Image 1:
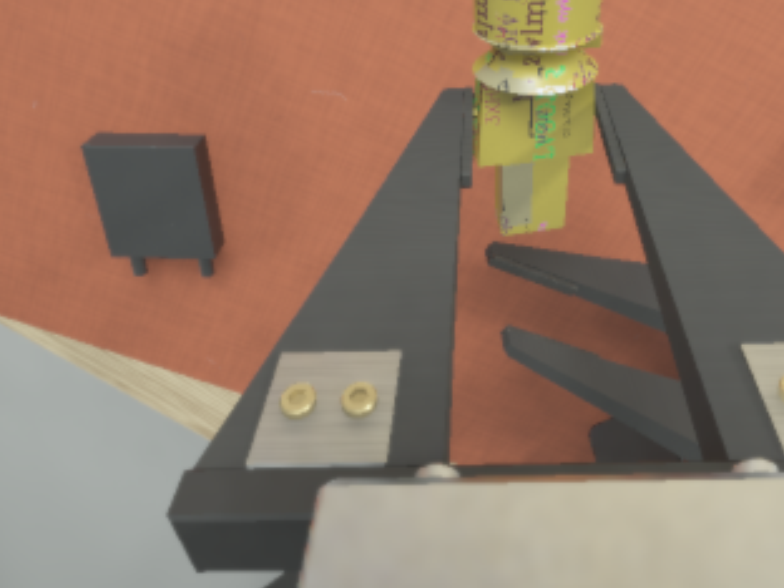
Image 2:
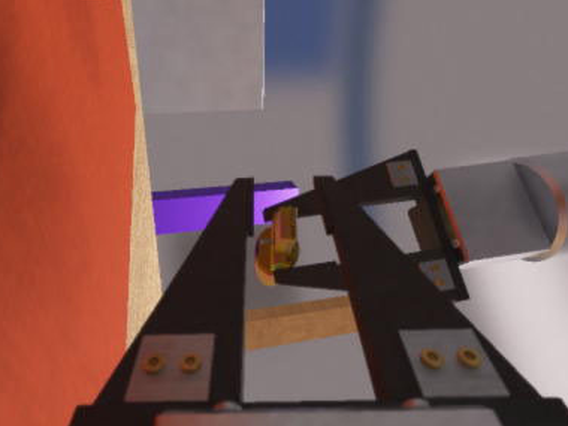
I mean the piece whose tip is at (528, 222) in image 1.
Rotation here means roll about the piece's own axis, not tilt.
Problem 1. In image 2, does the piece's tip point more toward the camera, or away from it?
Toward

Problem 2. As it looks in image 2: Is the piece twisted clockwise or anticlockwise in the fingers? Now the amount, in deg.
12 degrees clockwise

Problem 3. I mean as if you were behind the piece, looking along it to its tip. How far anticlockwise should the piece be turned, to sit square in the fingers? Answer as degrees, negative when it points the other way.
-12

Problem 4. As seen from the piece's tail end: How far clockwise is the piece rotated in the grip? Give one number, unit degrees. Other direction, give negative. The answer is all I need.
-12

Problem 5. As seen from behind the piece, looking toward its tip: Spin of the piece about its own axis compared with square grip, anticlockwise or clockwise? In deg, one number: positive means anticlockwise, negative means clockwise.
12
